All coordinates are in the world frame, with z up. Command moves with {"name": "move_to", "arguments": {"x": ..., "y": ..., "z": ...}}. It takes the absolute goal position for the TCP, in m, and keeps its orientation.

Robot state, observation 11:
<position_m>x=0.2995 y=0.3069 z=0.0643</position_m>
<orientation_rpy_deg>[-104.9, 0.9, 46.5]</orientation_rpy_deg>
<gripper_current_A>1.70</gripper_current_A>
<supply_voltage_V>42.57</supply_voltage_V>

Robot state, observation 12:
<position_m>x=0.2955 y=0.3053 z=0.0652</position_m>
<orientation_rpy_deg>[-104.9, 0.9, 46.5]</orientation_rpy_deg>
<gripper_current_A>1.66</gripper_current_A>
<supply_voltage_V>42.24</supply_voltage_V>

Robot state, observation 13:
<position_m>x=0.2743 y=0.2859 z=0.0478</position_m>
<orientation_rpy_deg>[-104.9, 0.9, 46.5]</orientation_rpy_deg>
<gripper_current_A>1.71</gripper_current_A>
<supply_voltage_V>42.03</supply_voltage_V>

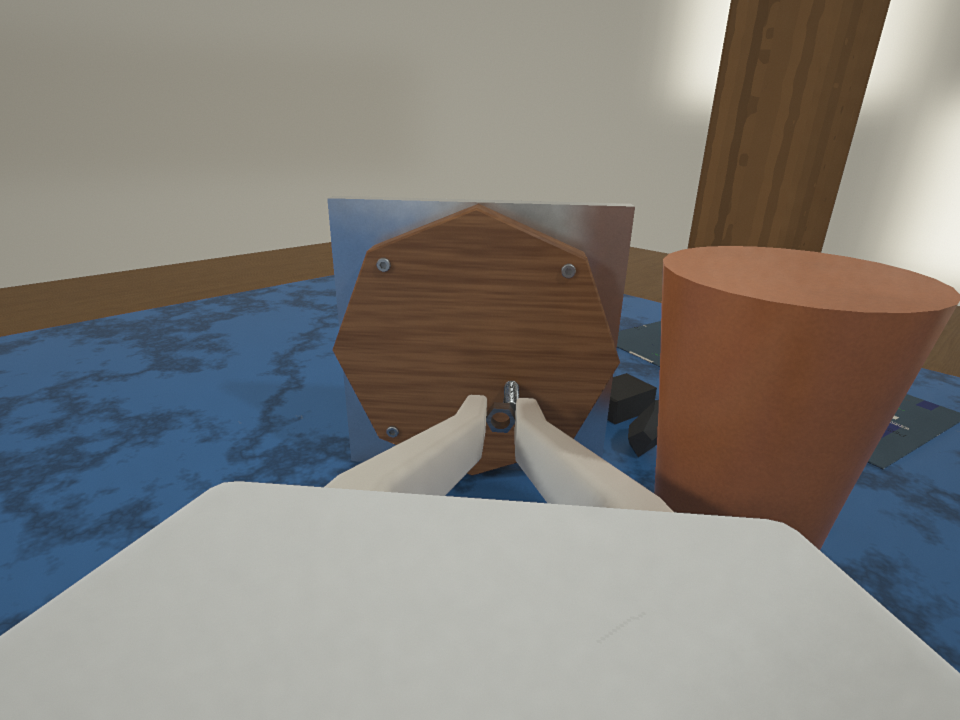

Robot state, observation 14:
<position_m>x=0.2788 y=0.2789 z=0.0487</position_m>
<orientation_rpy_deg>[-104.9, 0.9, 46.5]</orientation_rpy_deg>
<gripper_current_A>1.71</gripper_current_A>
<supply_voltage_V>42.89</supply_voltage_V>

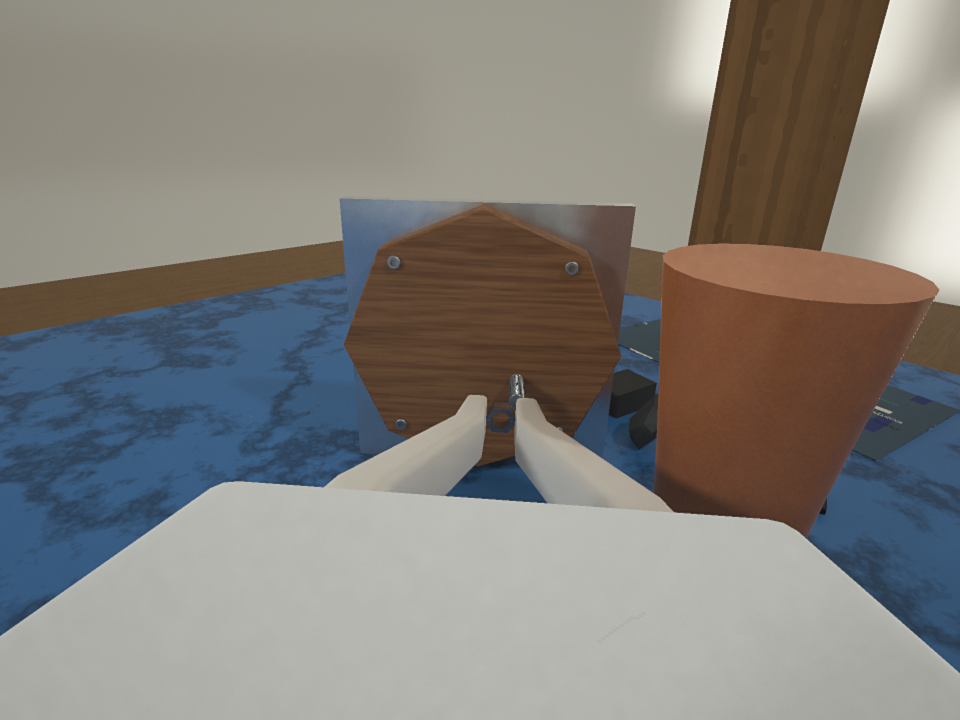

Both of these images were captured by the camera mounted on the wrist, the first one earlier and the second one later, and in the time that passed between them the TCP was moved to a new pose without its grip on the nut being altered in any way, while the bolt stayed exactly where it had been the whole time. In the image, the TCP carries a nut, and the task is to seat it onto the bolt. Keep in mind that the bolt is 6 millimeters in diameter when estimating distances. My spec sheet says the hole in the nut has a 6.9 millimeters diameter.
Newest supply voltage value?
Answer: 42.89 V

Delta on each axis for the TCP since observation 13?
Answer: x=0.0045 y=-0.0070 z=0.0009
